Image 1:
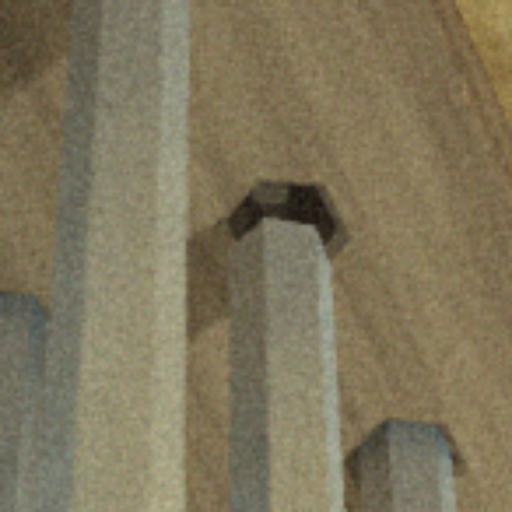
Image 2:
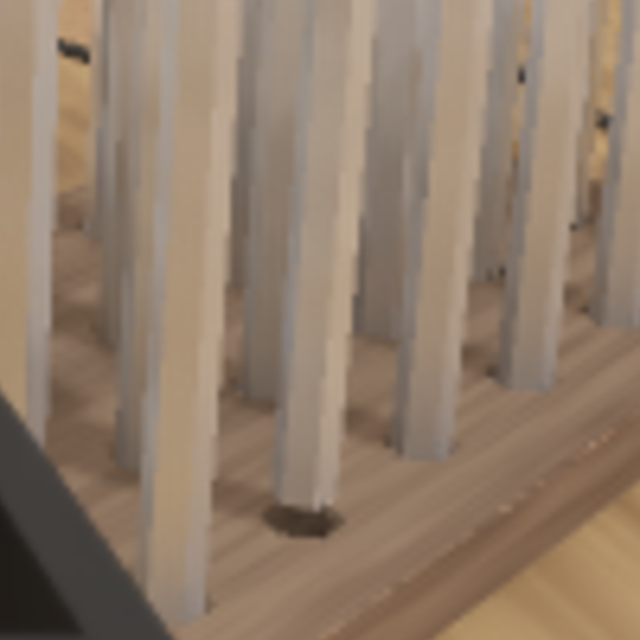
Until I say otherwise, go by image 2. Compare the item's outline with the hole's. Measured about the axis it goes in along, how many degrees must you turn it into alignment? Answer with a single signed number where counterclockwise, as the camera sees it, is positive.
+6.1 degrees

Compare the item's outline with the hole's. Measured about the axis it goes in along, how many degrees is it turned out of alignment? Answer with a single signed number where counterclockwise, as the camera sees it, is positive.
-6.1 degrees

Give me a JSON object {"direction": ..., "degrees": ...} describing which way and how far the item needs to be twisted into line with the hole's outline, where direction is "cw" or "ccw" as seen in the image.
{"direction": "ccw", "degrees": 6.1}
